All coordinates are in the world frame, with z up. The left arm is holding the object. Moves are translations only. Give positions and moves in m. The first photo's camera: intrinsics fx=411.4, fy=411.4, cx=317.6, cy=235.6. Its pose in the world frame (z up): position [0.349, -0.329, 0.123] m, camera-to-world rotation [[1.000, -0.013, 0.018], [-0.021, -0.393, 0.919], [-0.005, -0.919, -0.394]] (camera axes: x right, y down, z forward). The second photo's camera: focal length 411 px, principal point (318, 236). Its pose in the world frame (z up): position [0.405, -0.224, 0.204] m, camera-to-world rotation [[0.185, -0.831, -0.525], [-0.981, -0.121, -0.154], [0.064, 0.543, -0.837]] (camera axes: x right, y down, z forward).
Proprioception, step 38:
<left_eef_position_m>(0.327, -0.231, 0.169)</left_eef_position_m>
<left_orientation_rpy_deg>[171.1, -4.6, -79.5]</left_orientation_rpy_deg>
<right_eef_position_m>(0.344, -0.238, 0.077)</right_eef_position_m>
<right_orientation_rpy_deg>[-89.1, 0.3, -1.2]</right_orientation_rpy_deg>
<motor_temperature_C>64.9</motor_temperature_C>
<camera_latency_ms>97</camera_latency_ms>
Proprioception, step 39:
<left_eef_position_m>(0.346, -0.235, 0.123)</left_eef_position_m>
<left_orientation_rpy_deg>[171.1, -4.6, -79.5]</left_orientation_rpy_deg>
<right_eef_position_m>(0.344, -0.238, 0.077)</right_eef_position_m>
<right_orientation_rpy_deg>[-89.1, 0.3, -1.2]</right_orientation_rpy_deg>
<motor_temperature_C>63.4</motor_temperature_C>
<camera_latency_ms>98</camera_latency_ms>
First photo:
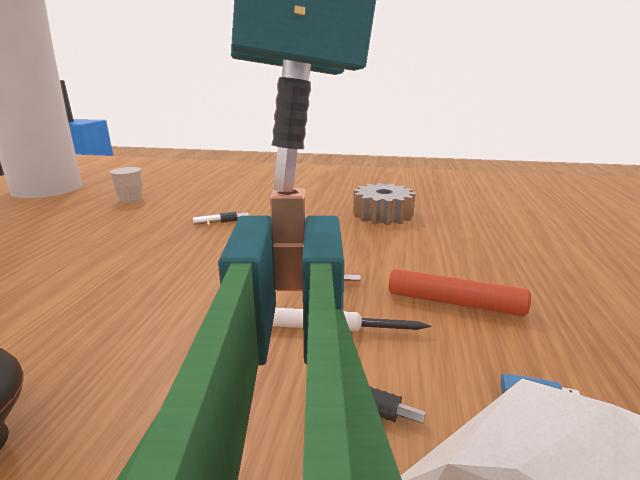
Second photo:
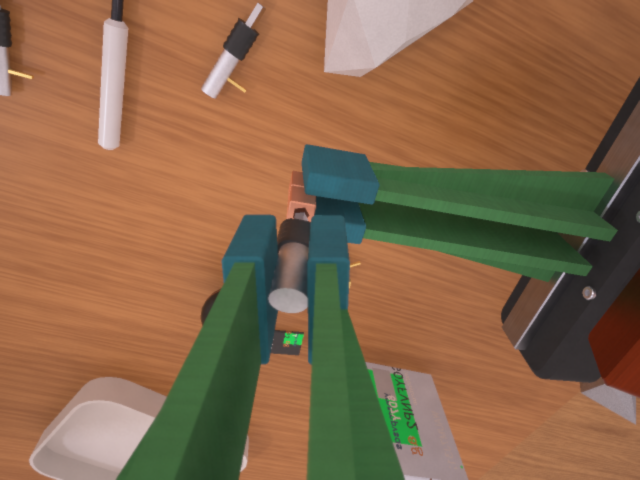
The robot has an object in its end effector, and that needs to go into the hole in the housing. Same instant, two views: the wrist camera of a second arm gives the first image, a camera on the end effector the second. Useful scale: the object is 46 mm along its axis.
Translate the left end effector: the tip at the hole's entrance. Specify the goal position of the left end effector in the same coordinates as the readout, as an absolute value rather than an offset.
(0.347, -0.235, 0.123)
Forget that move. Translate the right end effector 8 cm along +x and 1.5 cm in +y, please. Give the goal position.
(0.424, -0.223, 0.077)
